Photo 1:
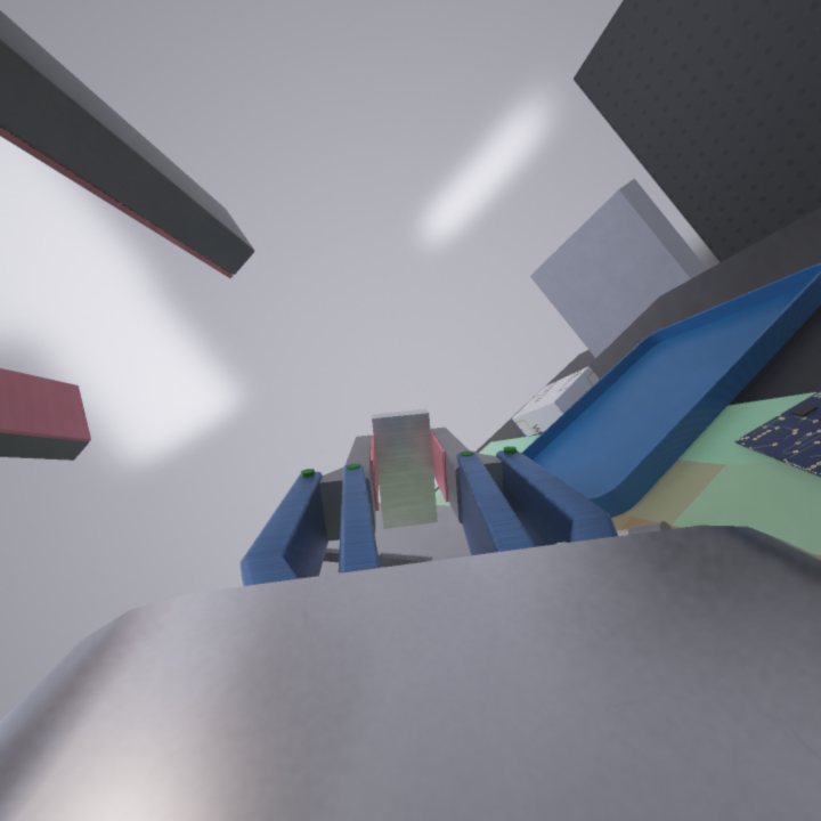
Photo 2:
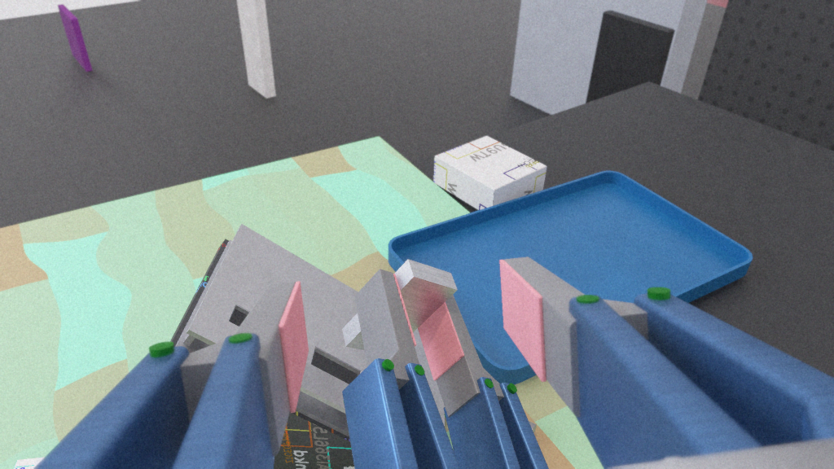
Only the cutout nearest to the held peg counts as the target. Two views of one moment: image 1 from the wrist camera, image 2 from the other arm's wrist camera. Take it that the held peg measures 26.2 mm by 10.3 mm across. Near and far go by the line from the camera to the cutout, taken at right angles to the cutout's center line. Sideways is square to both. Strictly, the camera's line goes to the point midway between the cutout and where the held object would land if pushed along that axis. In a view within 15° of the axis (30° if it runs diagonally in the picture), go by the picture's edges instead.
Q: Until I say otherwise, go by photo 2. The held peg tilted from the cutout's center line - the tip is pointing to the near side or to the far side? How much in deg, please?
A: 1 degree to the near side

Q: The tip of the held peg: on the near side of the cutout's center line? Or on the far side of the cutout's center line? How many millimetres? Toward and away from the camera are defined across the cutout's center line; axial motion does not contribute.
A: 6.4 mm to the far side

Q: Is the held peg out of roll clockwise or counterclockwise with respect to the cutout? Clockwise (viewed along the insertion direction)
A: counterclockwise

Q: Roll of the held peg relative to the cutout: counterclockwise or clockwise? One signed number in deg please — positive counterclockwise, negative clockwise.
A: 21

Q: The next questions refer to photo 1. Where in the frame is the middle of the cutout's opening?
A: (403, 561)

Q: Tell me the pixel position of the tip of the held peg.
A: (409, 520)

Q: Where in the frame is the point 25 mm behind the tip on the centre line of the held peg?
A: (405, 472)

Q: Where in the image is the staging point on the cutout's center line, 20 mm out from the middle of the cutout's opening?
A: (399, 524)

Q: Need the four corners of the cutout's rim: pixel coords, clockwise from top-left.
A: (381, 552), (432, 556), (427, 571), (373, 565)

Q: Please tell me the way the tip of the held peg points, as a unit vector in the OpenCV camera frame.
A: [0.09, 0.98, 0.19]

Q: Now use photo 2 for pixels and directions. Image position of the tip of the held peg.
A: (366, 342)

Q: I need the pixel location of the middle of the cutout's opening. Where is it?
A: (336, 367)

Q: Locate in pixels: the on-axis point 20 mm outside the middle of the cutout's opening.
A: (359, 345)

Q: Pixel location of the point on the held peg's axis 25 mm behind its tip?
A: (395, 312)

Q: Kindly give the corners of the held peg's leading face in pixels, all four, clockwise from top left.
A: (342, 329), (384, 338), (389, 355), (345, 346)

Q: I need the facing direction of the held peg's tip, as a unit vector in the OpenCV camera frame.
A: [-0.60, 0.65, 0.47]

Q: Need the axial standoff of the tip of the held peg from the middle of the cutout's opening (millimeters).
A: 19.3

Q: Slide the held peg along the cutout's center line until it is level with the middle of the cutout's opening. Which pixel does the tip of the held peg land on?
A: (344, 363)

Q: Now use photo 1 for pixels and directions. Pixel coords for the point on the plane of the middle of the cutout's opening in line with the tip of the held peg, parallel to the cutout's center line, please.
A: (413, 555)

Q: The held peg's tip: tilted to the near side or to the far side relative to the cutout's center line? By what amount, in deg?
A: 1 degree to the near side
